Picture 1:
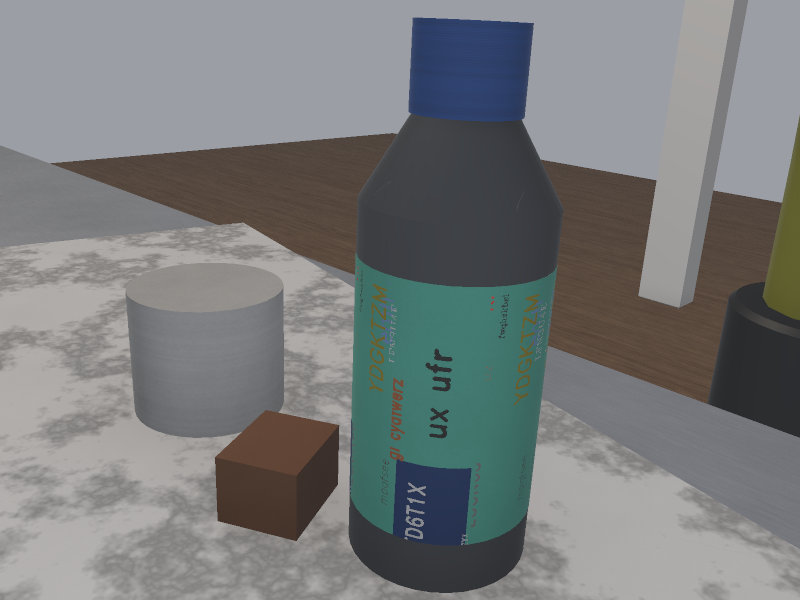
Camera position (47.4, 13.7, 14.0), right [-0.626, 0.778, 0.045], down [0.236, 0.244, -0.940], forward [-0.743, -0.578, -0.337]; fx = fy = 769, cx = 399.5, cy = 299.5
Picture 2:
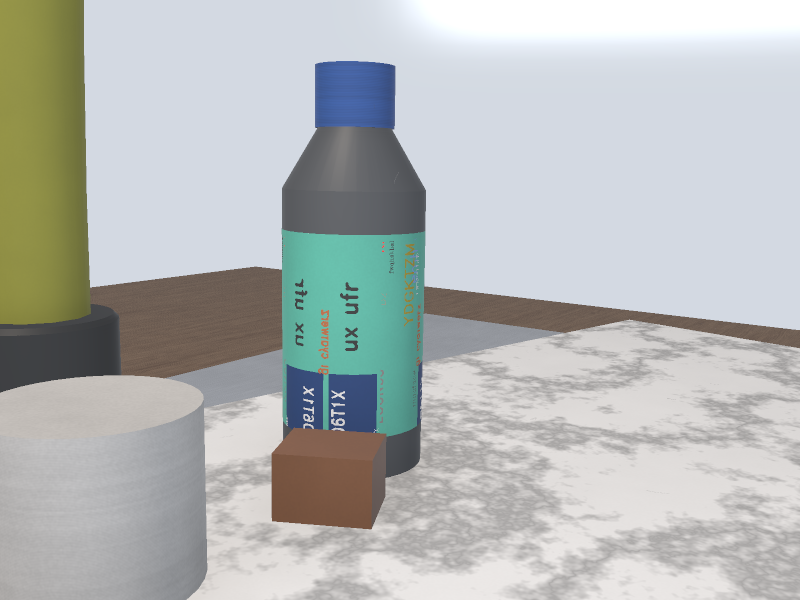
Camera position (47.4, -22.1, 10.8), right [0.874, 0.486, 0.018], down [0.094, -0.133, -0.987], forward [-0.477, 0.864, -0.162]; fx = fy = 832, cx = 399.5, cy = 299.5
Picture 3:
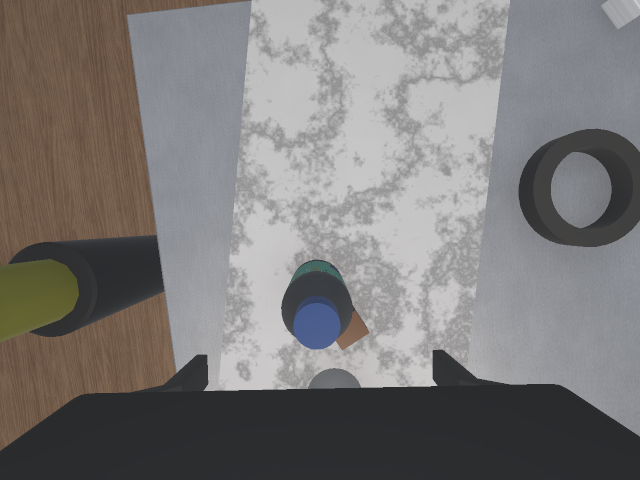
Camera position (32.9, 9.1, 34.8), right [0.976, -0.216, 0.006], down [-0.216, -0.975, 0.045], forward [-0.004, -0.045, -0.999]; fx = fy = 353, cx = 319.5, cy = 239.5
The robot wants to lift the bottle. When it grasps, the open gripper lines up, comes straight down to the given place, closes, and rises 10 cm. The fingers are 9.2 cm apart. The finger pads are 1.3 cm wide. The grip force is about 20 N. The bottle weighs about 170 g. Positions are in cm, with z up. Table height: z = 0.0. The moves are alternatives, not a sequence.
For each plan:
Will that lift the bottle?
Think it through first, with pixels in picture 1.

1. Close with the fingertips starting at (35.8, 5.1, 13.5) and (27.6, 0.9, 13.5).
Open fingertips: (426, 53) and (480, 45)
Their height above the table: 13.5 cm
Way in: clear.
The fingers overlap it by 0.6 cm from their tips.
Width at the pads: 2.7 cm
Once gripped, the pads press on it head-on.
Weight: about 170 g
Center of mass: (449, 344), 0.3 cm horizontally from the middle of where it's gripped
The pads can hold that.
Answer: Yes

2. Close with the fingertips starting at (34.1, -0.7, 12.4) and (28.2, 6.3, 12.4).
Open fingertips: (276, 85) and (649, 102)
Their height above the table: 12.4 cm
Way in: clear.
The fingers overlap it by 1.7 cm from their tips.
Width at the pads: 2.7 cm
Once gripped, the pads press on it head-on.
Weight: about 170 g
Center of mass: (449, 344), 0.6 cm horizontally from the middle of where it's gripped
The pads can hold that.
Answer: Yes

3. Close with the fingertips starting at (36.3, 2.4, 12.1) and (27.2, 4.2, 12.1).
Open fingertips: (302, 119) and (587, 106)
Their height above the table: 12.1 cm
Way in: clear.
The fingers overlap it by 2.0 cm from their tips.
Width at the pads: 2.7 cm
Once gripped, the pads press on it head-on.
Weight: about 170 g
Center of mass: (449, 344), 0.2 cm horizontally from the middle of where it's gripped
The pads can hold that.
Answer: Yes

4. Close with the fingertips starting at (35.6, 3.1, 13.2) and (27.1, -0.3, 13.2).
Open fingertips: (350, 63) and (456, 54)
Their height above the table: 13.2 cm
Way in: clear.
The fingers overlap it by 0.9 cm from their tips.
They only catch its edge, so the first finger pushes it aside.
Answer: No

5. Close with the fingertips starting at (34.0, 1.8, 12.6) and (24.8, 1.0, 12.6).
Open fingertips: (354, 85) and (529, 75)
Their height above the table: 12.6 cm
Way in: clear.
The fingers overlap it by 1.5 cm from their tips.
They only catch its edge, so the first finger pushes it aside.
Answer: No

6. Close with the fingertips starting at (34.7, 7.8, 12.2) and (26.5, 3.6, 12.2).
Open fingertips: (584, 138) and (577, 97)
Their height above the table: 12.2 cm
Way in: clear.
Between the pads: nothing. They close 0.6 cm to the side of it.
Answer: No

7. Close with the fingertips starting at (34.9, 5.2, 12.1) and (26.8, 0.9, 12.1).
Open fingertips: (455, 129) and (493, 94)
Their height above the table: 12.1 cm
Way in: clear.
The fingers overlap it by 2.0 cm from their tips.
Width at the pads: 2.8 cm
Once gripped, the pads press on it head-on.
Weight: about 170 g
Center of mass: (449, 344), 0.3 cm horizontally from the middle of where it's gripped
The pads can hold that.
Answer: Yes

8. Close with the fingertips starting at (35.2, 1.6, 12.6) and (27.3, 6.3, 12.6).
Open fingertips: (310, 89) and (662, 95)
Their height above the table: 12.6 cm
Way in: clear.
The fingers overlap it by 1.6 cm from their tips.
Width at the pads: 2.8 cm
Once gripped, the pads press on it head-on.
Weight: about 170 g
Center of mass: (449, 344), 0.6 cm horizontally from the middle of where it's gripped
The pads can hold that.
Answer: Yes
